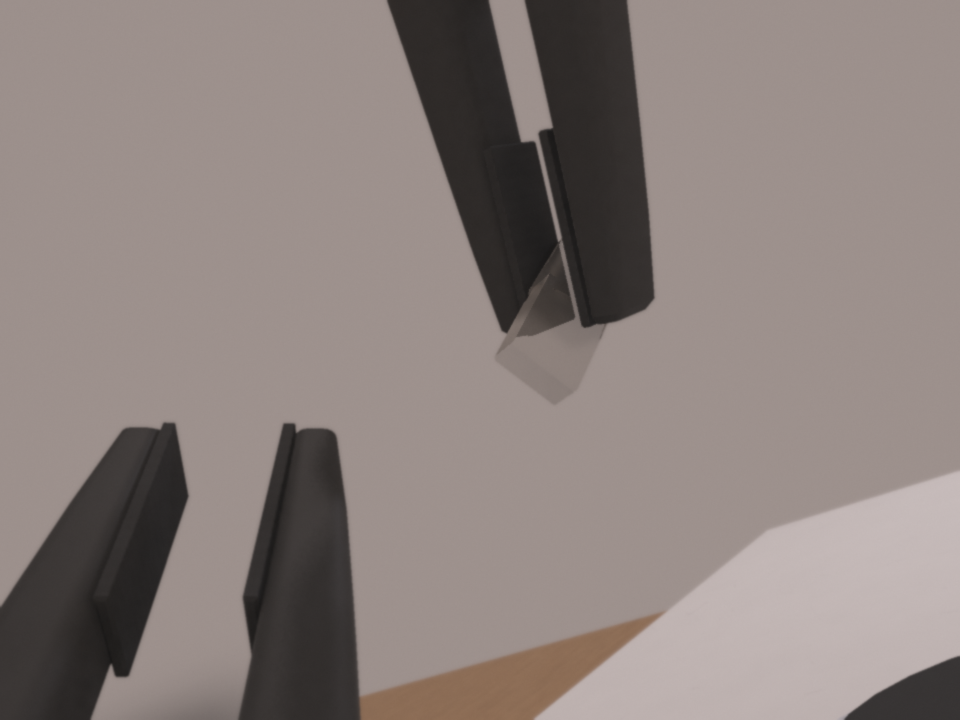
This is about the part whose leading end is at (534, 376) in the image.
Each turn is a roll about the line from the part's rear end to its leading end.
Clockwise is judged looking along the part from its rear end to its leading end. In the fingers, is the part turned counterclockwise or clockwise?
Clockwise
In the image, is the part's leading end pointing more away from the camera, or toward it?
Toward
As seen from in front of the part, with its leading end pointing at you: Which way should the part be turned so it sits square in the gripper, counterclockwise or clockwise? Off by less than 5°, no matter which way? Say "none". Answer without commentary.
Clockwise
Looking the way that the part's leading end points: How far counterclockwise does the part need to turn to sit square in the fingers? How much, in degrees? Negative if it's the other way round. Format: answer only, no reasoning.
+25.3
